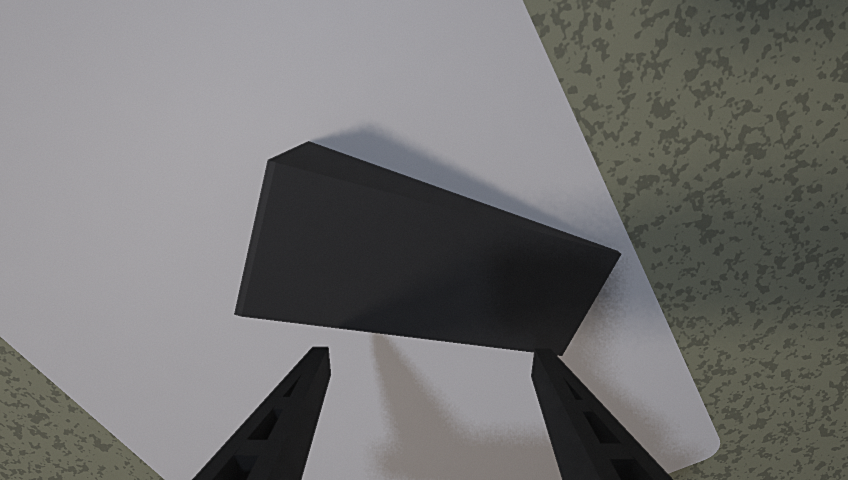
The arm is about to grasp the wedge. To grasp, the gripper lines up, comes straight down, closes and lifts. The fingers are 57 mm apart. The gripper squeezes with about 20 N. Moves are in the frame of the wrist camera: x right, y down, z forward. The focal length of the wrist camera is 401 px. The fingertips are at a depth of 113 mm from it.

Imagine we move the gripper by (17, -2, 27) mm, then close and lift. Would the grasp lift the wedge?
No.

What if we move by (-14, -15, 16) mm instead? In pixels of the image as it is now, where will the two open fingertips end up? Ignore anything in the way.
(299, 297) and (476, 299)

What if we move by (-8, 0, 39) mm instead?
(332, 328) and (483, 329)

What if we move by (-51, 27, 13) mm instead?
(178, 433) and (359, 435)
